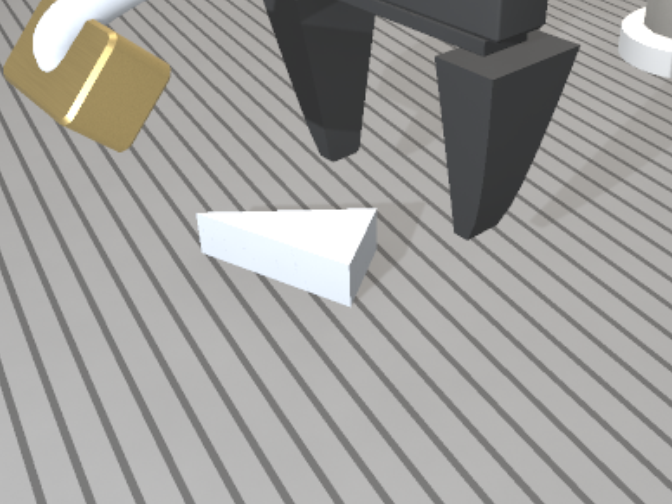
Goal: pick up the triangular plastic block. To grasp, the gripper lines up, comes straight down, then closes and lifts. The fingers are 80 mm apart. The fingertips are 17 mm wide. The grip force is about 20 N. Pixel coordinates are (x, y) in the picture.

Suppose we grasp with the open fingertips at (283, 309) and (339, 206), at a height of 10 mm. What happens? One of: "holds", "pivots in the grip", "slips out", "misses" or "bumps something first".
holds
